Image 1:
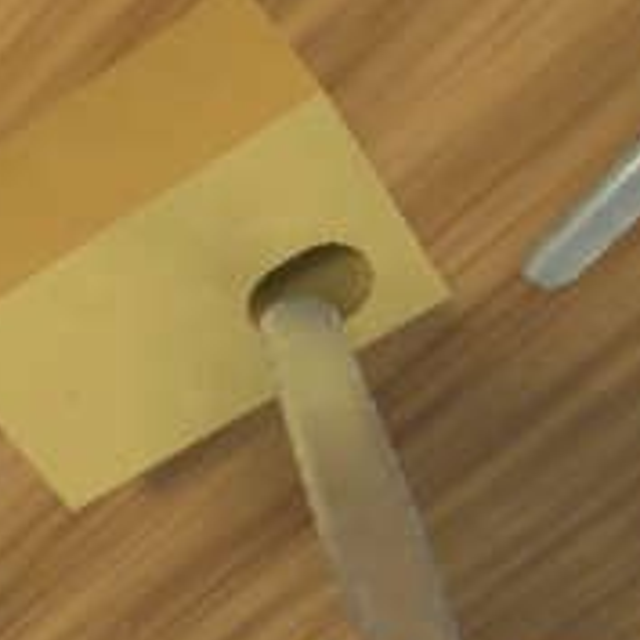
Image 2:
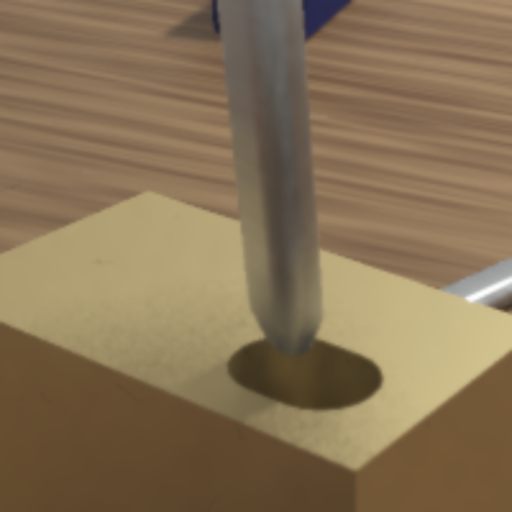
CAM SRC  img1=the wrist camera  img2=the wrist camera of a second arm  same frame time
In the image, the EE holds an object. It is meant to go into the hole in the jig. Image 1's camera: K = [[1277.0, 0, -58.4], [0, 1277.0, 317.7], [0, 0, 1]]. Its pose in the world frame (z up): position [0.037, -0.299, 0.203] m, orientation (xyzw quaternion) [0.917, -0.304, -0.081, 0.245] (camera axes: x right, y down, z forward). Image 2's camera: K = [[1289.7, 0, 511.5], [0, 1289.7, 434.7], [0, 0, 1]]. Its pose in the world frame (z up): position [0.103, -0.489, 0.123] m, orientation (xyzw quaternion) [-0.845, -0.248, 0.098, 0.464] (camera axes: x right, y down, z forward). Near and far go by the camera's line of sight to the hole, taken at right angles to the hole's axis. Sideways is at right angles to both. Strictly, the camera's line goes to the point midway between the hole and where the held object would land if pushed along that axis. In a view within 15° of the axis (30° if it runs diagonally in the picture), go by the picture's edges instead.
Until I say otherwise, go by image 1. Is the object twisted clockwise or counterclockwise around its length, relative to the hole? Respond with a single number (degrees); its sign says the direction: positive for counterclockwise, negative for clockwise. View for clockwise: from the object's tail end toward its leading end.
-23

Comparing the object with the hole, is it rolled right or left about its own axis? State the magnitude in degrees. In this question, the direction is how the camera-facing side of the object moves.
right, 23°

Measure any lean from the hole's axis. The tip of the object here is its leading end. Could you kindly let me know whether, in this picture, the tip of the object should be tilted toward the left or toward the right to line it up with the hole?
The tip should be tilted toward the left.

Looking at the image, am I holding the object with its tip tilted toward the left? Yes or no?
No

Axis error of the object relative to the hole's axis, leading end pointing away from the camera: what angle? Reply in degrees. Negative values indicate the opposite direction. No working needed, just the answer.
0
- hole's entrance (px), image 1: [310, 294]
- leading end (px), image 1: [292, 308]
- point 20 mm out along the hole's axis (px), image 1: [351, 373]
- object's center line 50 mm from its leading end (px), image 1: [383, 567]
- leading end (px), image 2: [288, 343]
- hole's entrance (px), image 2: [305, 371]
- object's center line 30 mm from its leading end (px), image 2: [264, 62]
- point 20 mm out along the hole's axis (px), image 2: [300, 196]
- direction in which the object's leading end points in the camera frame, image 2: [-0.01, 0.85, 0.52]
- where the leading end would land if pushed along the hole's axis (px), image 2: [289, 360]
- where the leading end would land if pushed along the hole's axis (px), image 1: [288, 301]

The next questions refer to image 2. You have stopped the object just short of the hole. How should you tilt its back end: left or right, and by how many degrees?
Right, 3°

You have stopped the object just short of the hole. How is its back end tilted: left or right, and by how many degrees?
Left, 3°

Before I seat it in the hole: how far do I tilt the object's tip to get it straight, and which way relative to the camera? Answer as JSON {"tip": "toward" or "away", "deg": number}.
{"tip": "away", "deg": 2}

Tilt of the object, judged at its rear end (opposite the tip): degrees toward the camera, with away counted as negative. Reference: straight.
-2°
